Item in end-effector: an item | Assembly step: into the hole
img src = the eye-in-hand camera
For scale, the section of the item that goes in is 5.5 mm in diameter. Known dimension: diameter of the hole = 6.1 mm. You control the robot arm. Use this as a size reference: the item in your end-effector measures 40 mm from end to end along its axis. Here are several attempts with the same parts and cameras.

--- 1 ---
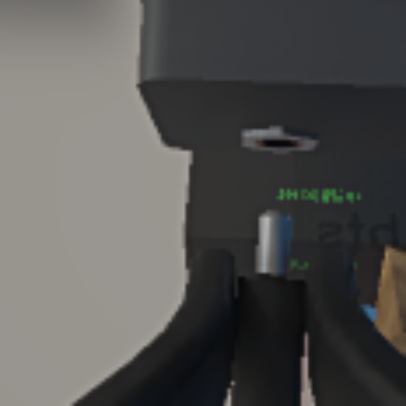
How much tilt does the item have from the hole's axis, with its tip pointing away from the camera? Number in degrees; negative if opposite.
-2.2
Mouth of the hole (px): x=279, y=143

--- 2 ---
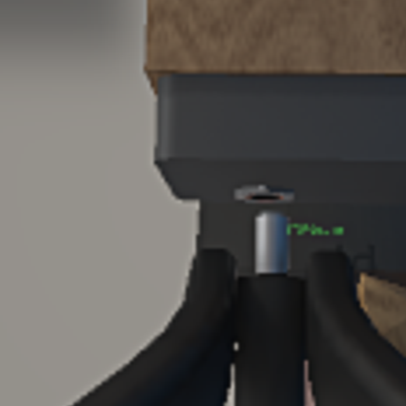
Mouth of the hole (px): x=264, y=197

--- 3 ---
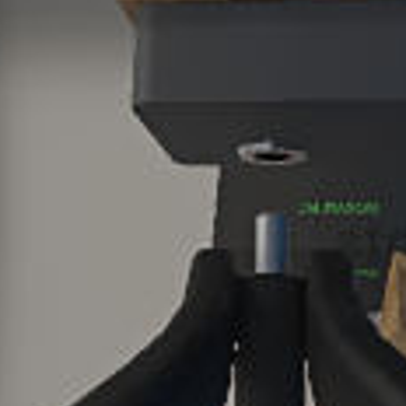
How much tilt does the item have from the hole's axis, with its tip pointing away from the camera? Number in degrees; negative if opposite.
0.0
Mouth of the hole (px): x=273, y=156

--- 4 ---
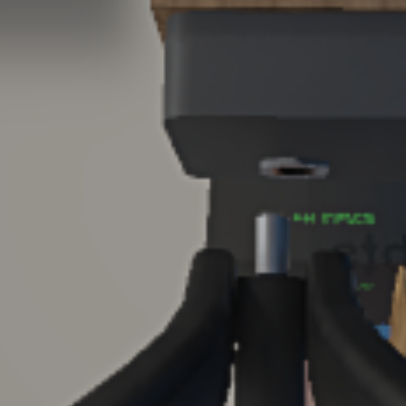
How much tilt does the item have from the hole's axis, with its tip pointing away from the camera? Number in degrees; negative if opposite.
0.0
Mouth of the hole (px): x=294, y=171

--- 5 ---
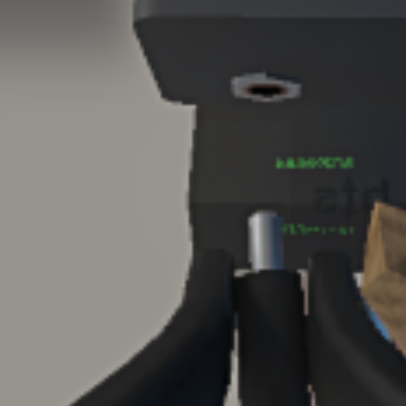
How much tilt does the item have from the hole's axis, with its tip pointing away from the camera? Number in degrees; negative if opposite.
7.7
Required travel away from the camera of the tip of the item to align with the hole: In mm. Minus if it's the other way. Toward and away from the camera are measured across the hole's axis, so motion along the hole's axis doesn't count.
-3.1
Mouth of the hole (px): x=266, y=90

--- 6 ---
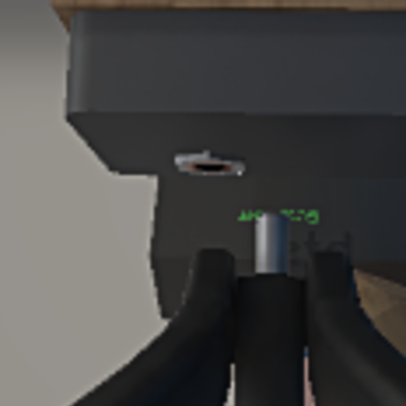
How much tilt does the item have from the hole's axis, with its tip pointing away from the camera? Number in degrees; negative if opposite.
-0.5
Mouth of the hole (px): x=210, y=167

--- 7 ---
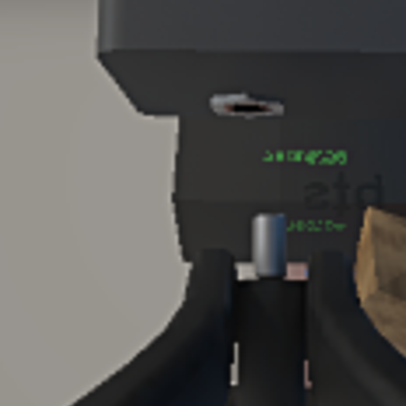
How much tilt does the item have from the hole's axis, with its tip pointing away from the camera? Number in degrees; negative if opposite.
-1.3
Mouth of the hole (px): x=248, y=108

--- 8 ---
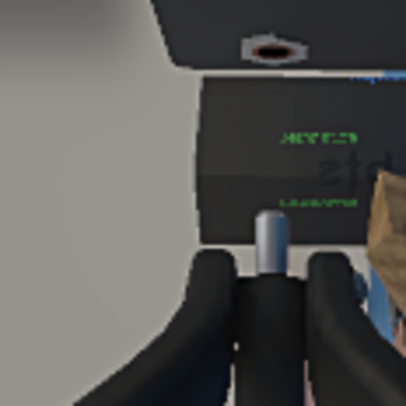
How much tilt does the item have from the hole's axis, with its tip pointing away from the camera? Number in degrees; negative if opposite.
0.0
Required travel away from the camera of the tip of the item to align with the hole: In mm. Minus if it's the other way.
0.0
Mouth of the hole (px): x=273, y=52
